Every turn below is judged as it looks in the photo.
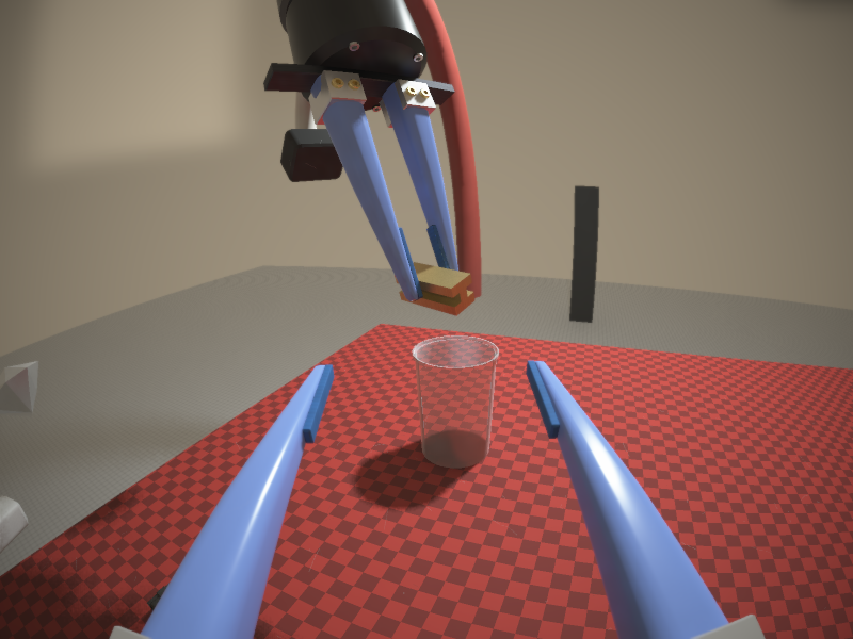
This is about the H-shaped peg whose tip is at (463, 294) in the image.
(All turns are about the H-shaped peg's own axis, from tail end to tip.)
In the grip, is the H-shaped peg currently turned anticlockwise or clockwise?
anticlockwise
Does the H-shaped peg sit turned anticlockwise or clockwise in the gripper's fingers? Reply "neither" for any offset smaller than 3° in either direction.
anticlockwise
